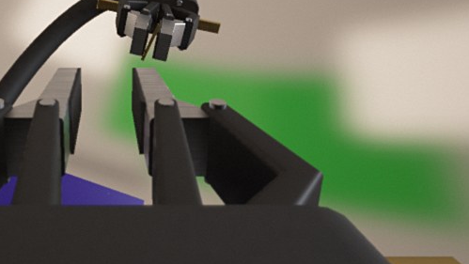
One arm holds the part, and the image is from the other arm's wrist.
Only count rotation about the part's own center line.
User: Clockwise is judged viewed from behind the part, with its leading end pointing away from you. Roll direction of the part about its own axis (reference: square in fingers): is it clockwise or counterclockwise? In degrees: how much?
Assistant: Counterclockwise, 13 deg
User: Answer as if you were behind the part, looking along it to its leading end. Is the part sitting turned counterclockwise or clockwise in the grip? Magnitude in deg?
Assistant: Counterclockwise, 13 deg
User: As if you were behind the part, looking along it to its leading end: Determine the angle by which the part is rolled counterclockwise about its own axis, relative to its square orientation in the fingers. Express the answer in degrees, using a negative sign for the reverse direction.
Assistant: 13
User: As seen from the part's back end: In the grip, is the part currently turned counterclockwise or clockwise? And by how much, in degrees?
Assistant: Counterclockwise, 13 deg
